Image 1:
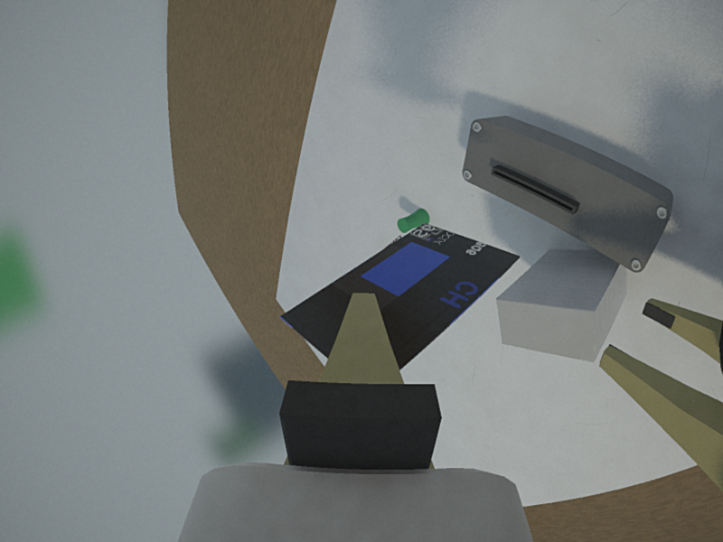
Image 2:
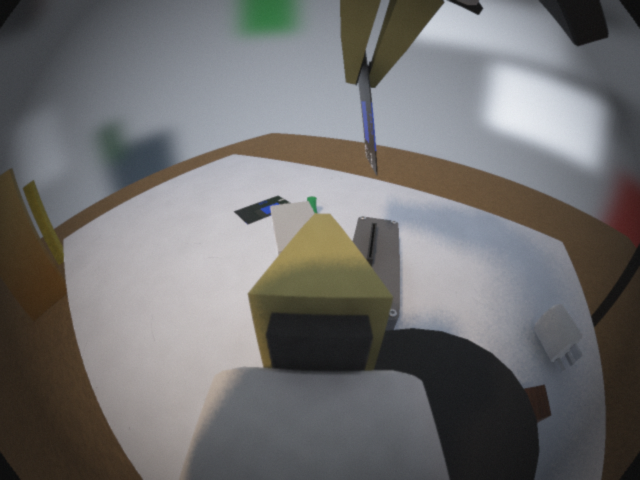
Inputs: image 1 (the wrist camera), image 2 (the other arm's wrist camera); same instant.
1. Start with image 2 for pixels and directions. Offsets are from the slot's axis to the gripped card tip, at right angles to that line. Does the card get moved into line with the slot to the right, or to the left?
right
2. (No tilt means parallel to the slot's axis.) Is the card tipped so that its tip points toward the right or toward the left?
Its tip points toward the right.
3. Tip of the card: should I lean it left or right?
Left.
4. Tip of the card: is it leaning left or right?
Right.
